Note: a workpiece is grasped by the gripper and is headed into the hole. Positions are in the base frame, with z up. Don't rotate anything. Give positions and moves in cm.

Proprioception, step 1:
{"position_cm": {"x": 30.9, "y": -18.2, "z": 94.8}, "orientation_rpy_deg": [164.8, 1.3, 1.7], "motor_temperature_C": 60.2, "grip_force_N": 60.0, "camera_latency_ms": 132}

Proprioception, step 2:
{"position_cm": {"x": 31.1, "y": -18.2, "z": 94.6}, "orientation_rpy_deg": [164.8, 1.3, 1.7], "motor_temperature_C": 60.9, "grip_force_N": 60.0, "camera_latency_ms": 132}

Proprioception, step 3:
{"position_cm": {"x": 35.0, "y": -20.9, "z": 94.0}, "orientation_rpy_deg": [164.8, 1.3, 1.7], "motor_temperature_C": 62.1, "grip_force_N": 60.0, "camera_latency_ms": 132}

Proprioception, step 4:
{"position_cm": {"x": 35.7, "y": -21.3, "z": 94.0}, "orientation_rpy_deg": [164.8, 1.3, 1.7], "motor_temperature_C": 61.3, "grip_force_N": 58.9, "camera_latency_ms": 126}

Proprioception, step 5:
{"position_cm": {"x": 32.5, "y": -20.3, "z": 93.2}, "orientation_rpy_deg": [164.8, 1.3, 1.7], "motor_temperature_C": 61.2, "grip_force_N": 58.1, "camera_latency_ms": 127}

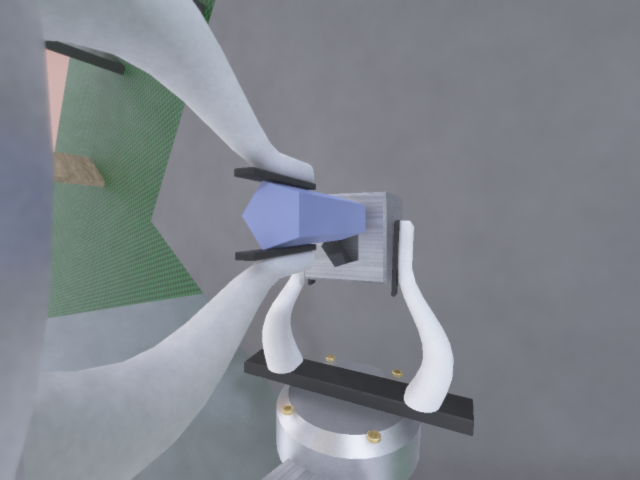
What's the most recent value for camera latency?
127 ms
